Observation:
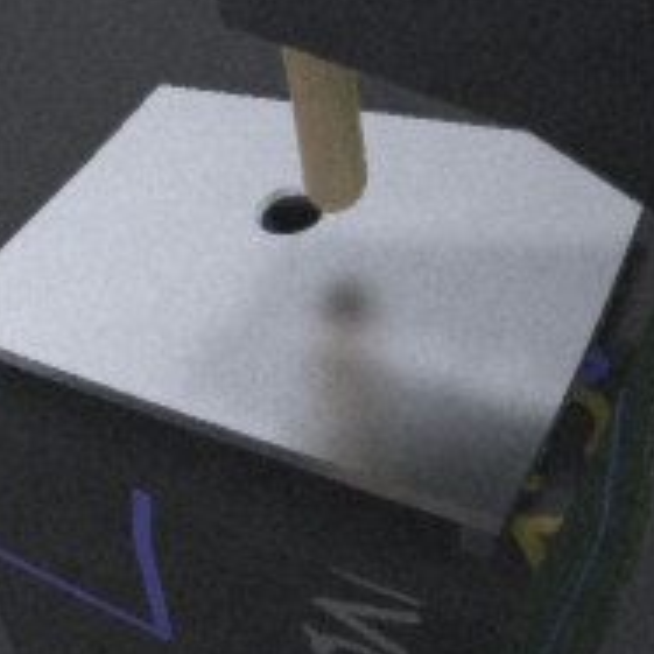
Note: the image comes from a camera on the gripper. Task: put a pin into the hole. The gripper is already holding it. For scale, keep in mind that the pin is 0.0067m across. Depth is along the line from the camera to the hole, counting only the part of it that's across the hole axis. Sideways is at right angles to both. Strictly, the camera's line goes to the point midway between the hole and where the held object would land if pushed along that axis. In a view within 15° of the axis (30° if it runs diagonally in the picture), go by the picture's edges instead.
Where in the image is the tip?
[338, 205]
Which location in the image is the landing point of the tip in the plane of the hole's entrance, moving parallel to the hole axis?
[342, 247]
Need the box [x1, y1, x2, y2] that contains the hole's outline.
[260, 189, 321, 230]
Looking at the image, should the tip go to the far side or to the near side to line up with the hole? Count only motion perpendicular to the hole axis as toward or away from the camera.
Far side
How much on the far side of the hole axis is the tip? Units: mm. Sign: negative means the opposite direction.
-7.8
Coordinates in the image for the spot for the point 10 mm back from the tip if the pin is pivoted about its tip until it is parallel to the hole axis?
[329, 117]
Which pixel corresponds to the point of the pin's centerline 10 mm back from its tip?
[327, 117]
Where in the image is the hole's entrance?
[291, 209]
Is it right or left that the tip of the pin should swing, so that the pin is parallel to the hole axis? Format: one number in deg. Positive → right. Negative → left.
-1
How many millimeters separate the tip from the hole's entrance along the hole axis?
5.1 mm
